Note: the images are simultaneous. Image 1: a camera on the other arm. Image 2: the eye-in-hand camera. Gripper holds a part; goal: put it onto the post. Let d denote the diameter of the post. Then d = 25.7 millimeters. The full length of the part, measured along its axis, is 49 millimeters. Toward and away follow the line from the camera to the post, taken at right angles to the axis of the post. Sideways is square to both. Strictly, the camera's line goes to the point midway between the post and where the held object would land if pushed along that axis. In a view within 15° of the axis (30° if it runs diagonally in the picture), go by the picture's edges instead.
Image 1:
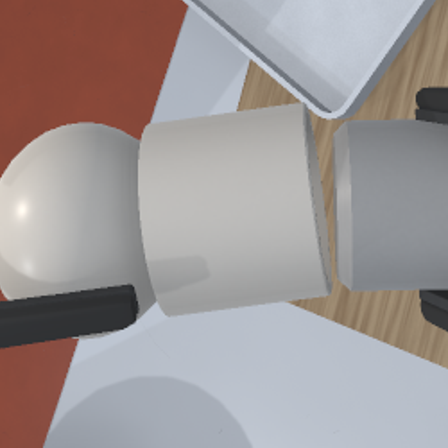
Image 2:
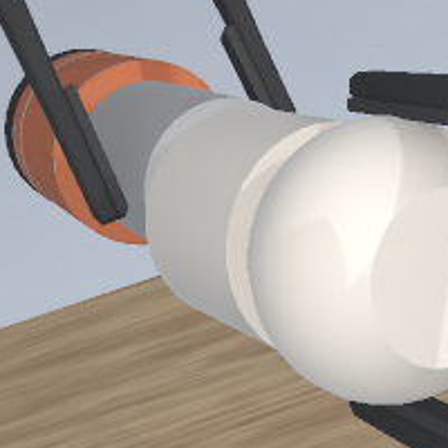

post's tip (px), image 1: [335, 205]
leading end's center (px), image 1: [318, 197]
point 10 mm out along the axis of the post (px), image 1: [269, 206]
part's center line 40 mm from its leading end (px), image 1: [67, 231]
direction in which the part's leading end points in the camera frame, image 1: [0.99, -0.14, -0.04]
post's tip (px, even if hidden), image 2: [234, 188]
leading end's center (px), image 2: [242, 211]
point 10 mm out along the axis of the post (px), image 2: [259, 198]
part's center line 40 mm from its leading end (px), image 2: [401, 262]
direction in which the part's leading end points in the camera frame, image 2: [-0.45, -0.02, 0.89]
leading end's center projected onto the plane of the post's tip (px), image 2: [236, 209]
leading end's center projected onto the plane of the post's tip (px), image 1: [334, 196]
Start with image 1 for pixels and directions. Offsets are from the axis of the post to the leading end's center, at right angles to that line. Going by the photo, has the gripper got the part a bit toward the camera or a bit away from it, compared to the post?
A bit away from the camera, 3 mm.
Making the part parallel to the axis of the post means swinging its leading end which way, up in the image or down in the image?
down
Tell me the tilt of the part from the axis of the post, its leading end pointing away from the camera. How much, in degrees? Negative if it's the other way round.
-3.7
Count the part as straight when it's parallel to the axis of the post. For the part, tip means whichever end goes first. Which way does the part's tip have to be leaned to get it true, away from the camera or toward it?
Away
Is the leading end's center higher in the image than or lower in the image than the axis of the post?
higher
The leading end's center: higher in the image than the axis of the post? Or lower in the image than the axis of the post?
higher
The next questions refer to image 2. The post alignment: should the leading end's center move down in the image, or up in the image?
up
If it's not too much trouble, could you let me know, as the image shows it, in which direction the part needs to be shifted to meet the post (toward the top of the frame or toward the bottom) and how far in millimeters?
Toward the top of the frame, 3 mm
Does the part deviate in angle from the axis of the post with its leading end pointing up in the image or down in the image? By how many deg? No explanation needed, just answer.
down, 2.9°
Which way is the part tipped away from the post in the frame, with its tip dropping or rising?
dropping
